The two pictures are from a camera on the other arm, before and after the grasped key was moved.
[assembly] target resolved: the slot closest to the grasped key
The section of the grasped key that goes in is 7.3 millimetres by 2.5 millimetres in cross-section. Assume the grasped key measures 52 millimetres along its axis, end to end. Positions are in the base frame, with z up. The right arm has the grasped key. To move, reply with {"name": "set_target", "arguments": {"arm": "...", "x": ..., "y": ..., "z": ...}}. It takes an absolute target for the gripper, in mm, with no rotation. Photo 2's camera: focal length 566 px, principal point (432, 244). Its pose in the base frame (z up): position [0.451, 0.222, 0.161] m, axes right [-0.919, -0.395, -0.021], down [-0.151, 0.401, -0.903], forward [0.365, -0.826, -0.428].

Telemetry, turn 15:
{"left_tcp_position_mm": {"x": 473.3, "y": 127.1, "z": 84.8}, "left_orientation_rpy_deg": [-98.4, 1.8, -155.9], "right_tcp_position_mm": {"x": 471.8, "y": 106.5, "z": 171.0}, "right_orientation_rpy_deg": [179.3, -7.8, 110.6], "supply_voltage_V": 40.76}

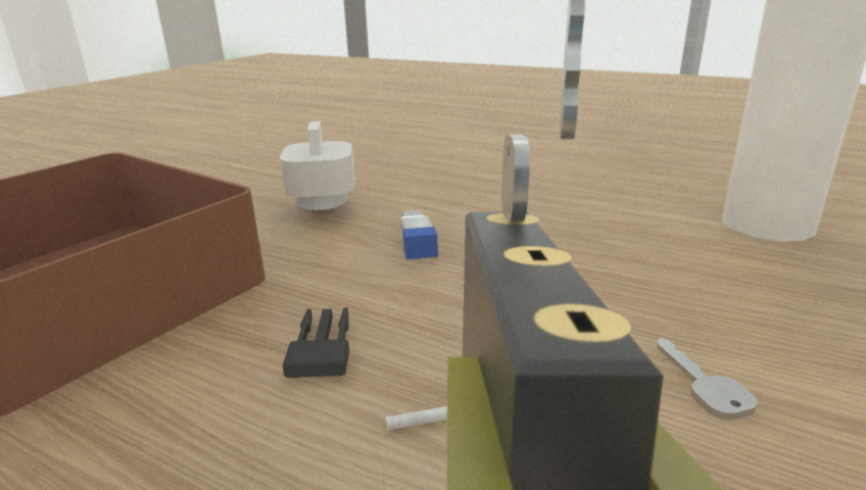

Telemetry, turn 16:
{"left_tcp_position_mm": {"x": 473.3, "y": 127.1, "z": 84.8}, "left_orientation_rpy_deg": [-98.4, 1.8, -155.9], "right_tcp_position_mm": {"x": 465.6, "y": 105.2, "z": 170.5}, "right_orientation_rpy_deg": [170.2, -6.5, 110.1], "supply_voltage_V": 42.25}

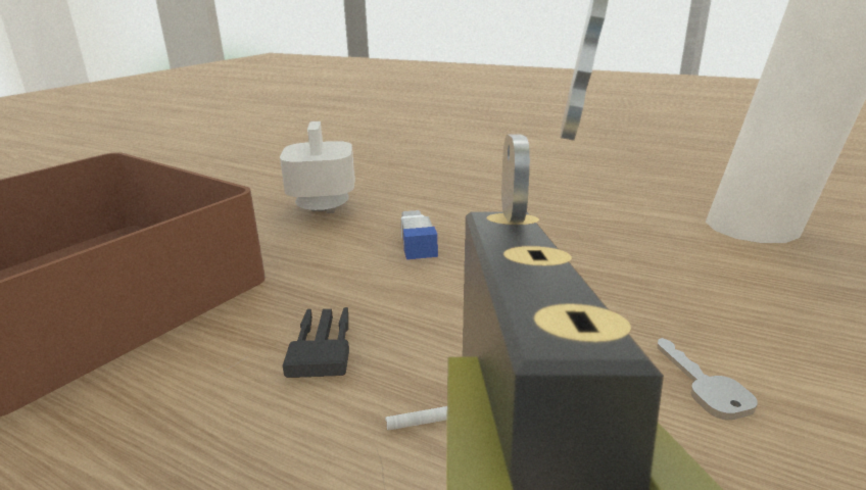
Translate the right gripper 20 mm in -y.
{"name": "set_target", "arguments": {"arm": "right", "x": 465.6, "y": 85.2, "z": 170.5}}

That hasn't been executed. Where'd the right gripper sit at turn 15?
{"x": 471.8, "y": 106.5, "z": 171.0}

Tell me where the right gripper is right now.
{"x": 465.6, "y": 105.2, "z": 170.5}
